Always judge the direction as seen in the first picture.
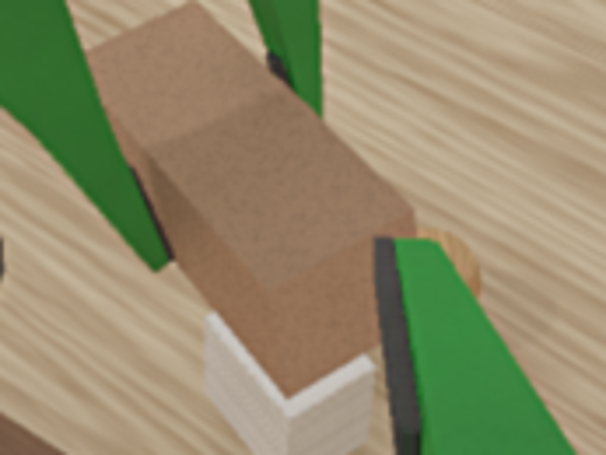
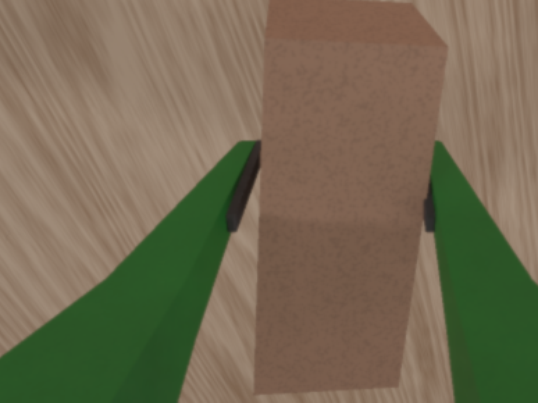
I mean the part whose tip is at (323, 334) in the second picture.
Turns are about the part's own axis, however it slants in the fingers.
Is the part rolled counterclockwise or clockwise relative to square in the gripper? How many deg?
8° clockwise

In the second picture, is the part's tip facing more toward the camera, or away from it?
Away

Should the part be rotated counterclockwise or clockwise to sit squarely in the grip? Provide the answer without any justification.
Counterclockwise
